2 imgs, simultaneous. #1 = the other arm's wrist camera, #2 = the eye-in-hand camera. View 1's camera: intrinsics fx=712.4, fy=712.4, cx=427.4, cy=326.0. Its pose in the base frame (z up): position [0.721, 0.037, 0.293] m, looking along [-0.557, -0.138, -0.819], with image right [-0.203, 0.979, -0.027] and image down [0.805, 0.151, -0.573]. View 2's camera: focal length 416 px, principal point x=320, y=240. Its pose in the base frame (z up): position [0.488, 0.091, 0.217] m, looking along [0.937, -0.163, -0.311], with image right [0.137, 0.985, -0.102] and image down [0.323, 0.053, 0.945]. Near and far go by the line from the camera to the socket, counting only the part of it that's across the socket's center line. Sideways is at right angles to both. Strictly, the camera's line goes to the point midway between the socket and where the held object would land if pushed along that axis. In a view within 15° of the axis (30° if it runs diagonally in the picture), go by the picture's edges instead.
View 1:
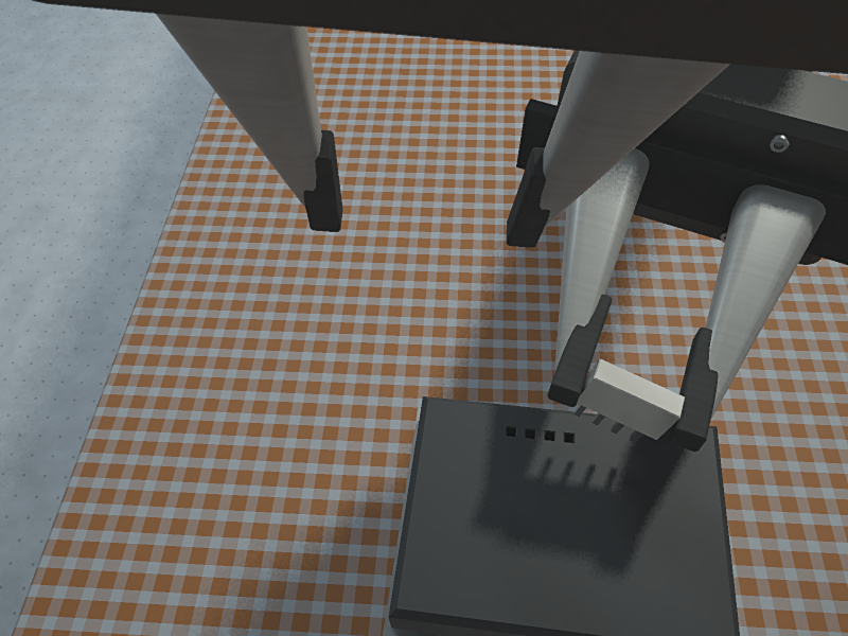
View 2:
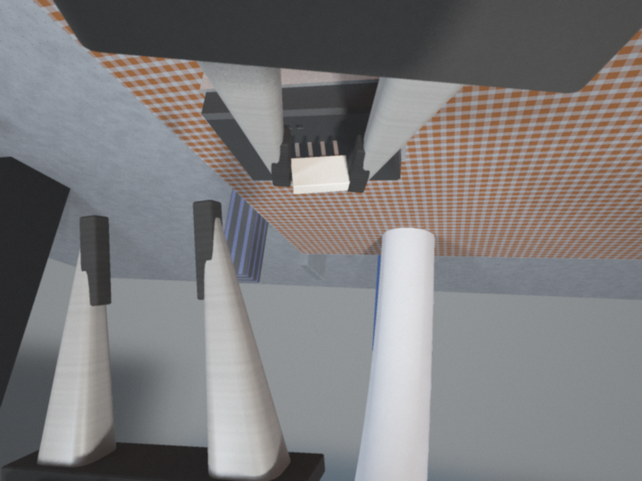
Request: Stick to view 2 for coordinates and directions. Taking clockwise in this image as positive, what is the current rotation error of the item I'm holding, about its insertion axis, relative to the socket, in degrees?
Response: +15.2°
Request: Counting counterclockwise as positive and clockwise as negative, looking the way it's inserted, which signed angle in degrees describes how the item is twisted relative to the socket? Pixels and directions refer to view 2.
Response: -15.2°
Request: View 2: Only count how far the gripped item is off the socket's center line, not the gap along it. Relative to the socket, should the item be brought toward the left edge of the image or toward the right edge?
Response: It should be brought toward the left edge.
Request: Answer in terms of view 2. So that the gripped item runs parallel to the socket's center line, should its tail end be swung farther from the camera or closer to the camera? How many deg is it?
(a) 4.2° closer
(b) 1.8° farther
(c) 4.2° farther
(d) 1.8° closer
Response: c
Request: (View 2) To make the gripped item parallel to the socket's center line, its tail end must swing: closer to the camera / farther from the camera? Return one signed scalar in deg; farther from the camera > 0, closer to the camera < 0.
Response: 4.2
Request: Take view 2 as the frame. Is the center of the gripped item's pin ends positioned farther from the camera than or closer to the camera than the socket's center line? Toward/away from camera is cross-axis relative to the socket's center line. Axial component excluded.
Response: Closer
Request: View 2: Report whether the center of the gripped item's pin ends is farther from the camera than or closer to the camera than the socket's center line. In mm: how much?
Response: Closer, 5.4 mm
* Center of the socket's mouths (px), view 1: x=540, y=434
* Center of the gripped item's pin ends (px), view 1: x=604, y=426
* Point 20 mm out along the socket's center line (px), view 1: x=548, y=397
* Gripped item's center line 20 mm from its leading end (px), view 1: x=638, y=389
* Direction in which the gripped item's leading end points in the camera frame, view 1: [-0.18, 0.54, 0.82]
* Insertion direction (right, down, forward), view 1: [0.03, 0.57, 0.82]
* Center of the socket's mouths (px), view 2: x=281, y=127
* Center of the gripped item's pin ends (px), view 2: x=315, y=142
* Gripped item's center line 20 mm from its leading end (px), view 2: x=321, y=187
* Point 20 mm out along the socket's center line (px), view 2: x=275, y=170
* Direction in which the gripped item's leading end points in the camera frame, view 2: [-0.11, -0.93, 0.35]
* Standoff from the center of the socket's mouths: 8.0 mm
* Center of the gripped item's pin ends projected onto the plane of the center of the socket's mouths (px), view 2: x=317, y=125
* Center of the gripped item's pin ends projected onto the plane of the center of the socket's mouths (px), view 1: x=599, y=440
